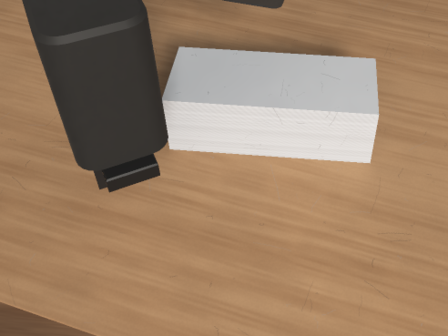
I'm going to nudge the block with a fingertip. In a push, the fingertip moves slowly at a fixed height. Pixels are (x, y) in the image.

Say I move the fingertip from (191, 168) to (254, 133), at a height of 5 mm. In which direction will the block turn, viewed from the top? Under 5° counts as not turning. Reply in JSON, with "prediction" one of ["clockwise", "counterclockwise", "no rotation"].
{"prediction": "clockwise"}
